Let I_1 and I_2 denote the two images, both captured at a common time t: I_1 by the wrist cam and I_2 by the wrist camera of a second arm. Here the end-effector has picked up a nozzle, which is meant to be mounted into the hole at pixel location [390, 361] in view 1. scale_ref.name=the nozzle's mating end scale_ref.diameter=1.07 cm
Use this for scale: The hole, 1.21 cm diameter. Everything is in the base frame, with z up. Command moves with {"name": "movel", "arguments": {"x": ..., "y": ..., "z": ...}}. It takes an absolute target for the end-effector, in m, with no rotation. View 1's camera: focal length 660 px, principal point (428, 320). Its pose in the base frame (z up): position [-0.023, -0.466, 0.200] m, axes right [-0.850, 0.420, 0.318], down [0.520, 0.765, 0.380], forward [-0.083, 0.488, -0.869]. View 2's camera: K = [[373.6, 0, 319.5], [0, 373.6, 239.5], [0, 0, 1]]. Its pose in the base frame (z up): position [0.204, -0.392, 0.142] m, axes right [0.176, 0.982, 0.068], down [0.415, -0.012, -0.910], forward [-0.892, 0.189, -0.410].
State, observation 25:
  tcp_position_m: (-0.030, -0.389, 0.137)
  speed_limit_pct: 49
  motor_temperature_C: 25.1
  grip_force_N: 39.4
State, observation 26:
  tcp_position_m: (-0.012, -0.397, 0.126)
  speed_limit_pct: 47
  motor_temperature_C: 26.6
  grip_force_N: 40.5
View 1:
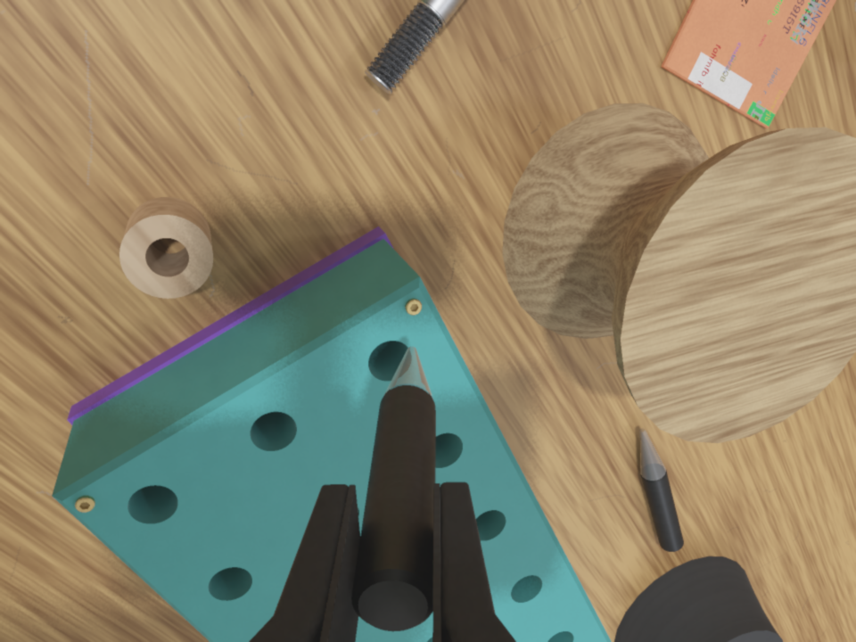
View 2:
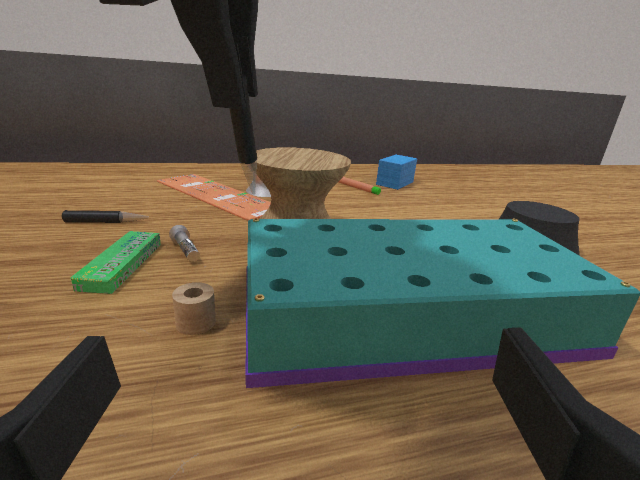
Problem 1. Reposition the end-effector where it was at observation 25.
{"name": "movel", "arguments": {"x": -0.030, "y": -0.389, "z": 0.137}}
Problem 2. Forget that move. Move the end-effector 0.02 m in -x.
{"name": "movel", "arguments": {"x": -0.032, "y": -0.397, "z": 0.126}}
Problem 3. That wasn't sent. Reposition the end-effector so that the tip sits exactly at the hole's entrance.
{"name": "movel", "arguments": {"x": -0.006, "y": -0.385, "z": 0.104}}
